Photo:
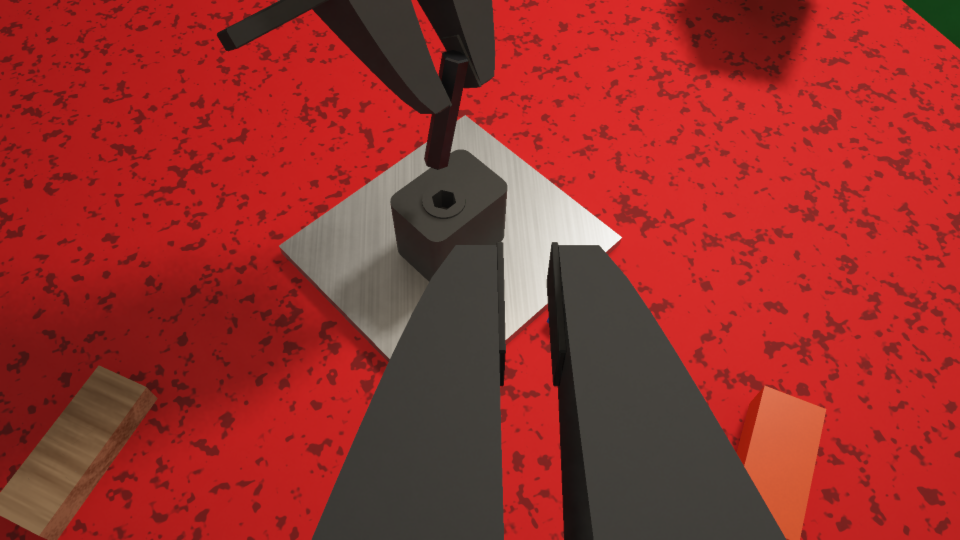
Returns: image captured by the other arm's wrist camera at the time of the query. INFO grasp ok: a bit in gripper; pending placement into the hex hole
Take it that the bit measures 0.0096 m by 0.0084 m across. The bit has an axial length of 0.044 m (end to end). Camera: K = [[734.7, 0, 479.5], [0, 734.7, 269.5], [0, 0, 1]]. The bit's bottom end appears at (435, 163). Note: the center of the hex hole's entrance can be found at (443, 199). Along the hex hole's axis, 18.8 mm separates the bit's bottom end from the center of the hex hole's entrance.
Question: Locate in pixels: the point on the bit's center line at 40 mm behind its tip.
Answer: (453, 67)
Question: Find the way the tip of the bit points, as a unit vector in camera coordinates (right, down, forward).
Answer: [-0.19, 0.74, 0.64]
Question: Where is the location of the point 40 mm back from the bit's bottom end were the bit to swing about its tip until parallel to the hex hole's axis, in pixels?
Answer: (430, 86)
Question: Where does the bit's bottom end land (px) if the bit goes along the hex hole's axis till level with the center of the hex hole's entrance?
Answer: (437, 194)
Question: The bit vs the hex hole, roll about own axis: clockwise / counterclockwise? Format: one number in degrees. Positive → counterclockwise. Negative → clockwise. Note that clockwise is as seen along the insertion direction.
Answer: -2
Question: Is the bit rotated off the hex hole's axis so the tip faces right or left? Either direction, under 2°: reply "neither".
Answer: left
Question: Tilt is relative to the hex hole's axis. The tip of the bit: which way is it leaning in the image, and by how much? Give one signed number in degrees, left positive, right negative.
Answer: 12°
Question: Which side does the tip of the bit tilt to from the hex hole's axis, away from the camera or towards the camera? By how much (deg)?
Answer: towards, 17°
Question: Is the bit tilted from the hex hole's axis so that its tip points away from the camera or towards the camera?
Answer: towards
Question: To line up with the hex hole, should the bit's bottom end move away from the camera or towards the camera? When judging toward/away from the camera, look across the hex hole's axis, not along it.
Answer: towards
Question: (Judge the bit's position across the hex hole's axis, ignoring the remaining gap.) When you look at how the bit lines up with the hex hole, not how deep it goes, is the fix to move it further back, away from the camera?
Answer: No
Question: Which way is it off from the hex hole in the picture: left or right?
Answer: Left
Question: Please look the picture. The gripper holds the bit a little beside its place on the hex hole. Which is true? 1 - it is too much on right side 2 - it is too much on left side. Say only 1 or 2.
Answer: 2
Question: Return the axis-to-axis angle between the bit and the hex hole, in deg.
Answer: 20°
